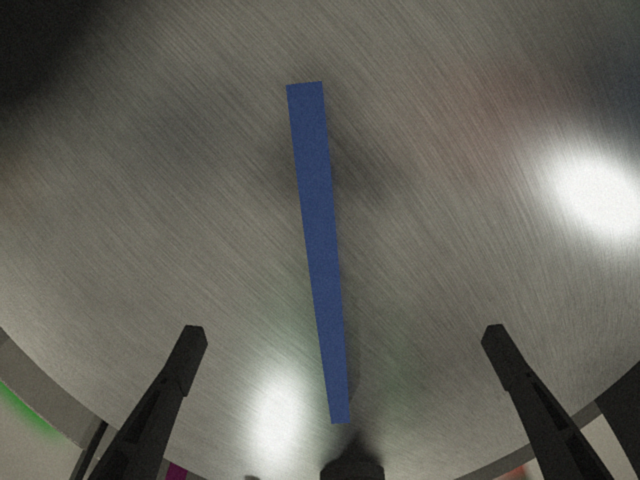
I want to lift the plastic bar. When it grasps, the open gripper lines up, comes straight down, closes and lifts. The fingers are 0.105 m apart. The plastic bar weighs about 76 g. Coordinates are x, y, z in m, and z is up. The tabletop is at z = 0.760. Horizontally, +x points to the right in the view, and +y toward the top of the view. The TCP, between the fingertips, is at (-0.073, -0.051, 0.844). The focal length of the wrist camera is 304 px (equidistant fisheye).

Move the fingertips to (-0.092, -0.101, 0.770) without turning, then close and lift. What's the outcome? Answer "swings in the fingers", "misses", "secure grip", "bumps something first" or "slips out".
secure grip

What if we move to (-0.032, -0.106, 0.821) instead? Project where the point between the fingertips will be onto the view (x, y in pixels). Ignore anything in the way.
(415, 381)

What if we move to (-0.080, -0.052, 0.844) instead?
(329, 343)

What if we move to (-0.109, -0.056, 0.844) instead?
(250, 350)

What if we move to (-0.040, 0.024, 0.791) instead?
(422, 114)
